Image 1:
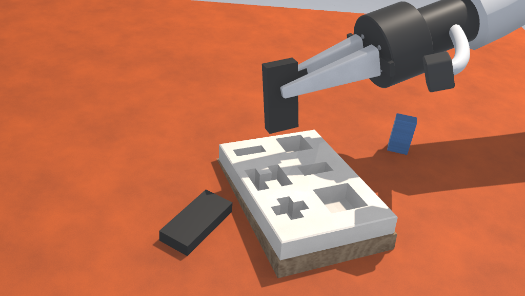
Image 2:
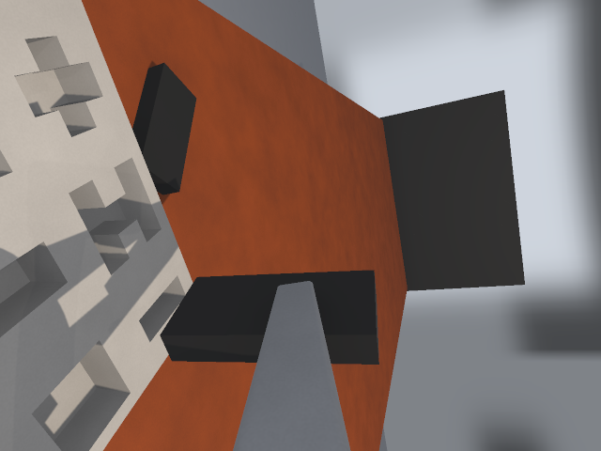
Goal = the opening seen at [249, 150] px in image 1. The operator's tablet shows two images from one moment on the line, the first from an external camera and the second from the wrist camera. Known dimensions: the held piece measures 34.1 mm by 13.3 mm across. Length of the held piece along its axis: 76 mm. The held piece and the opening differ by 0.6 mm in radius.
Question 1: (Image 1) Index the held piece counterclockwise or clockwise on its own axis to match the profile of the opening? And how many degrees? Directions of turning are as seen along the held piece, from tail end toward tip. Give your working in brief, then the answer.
Across its tip, its midline runs from (267, 131) to (295, 124)
Matched to the opening, that would run from (267, 131) to (295, 124)
So it's rolled about 0°
Answer: 0°
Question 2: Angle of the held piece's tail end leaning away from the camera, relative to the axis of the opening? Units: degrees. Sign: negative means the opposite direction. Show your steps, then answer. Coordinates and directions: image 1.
If it were straight, the held piece would be seen about 61° from end-on
It's seen about 60° from end-on
Its tail end leans 61 - 60 = 1° towards the camera, so its tip points away from the camera
Answer: -1
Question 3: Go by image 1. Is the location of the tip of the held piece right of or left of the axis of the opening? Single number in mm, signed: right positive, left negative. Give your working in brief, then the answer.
Tip at (281, 127), opening at (249, 150)
Gap along the axis ≈ 37.2 mm
Pushed straight in, it lands at (279, 156)
Its miss has a component of 30.0 px right
Scale that way ≈ 0.88 px/mm
Offset = 30.0 / 0.88 = 34.1 mm
Answer: 34.1
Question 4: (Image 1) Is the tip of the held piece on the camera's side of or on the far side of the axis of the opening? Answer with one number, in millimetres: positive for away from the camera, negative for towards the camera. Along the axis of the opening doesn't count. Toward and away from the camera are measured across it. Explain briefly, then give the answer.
Image 1: tip at (281, 127), opening at (249, 150)
Image 2: tip at (185, 315), opening at (164, 306)
Let g be the gap along the axis, d the offset away from image 1's camera, and s the offset to the right in image 1
s ≈ 34.0 mm
In image 1 it looks 26.8 mm out along the axis: 0.85 g + 0.52 d - 0.02 s = 26.8
In image 2 it looks 3.2 mm across the axis (down is positive): 0.94 d + 0.33 s = 3.2
Solving: g = 37.5 mm, d = -8.5 mm
Answer: -8.5
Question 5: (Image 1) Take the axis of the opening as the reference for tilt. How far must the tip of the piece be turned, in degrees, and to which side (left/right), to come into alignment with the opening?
6 degrees, left
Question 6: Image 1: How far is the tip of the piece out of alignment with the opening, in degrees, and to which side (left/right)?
6 degrees, right
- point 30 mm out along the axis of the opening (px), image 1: (250, 127)
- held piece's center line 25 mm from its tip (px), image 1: (281, 107)
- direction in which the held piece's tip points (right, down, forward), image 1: [0.05, 0.85, 0.53]
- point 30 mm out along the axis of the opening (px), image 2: (214, 309)
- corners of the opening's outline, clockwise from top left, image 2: (177, 275), (185, 295), (150, 342), (138, 320)
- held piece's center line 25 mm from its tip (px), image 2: (243, 315)
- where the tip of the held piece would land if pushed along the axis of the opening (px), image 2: (112, 312)
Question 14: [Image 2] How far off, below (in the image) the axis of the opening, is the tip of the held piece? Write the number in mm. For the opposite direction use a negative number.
3.5
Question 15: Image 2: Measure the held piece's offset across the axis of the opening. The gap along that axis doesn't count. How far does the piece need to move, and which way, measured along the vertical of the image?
3.5 mm toward the top
